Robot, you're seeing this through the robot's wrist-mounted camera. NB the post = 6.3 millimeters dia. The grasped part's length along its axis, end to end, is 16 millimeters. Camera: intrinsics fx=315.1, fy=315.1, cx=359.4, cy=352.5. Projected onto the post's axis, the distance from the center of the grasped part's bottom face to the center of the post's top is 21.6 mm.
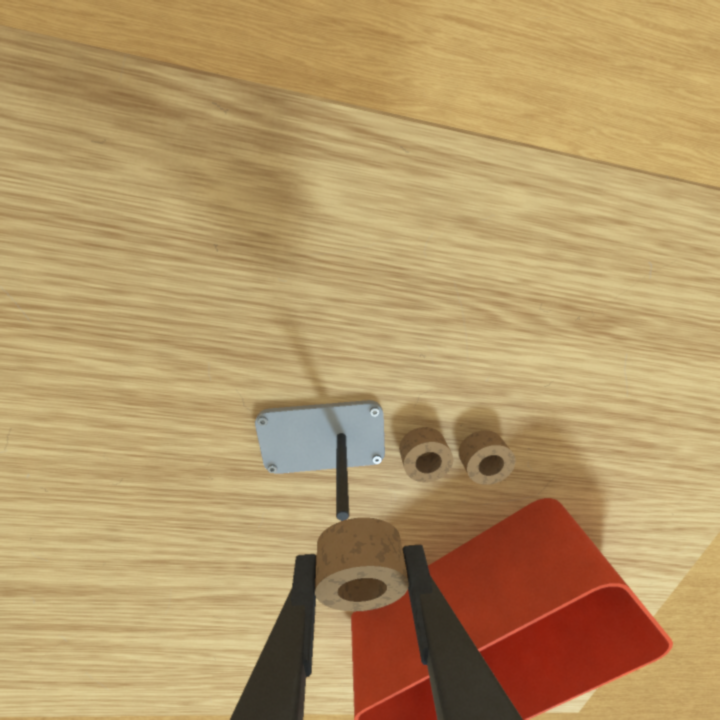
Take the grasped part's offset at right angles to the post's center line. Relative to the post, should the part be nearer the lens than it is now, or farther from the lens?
Farther
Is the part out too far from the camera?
No
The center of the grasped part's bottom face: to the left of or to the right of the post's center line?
Right
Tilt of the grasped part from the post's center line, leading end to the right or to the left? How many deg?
Left, 1°
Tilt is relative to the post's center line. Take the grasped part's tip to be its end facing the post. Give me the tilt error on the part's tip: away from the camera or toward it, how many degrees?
Toward the camera, 9°
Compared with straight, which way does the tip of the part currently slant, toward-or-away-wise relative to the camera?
Toward the camera
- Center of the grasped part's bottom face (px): (358, 541)
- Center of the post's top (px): (342, 516)
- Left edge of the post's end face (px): (336, 517)
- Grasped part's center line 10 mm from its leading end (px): (360, 571)
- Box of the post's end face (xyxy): [336, 512, 348, 520]
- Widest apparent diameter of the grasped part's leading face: 83 px
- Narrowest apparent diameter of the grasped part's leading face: 45 px
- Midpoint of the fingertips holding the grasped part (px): (360, 556)
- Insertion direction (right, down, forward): [-0.06, -0.37, 0.93]
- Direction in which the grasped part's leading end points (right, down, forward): [-0.08, -0.51, 0.86]
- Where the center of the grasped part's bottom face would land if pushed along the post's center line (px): (355, 496)
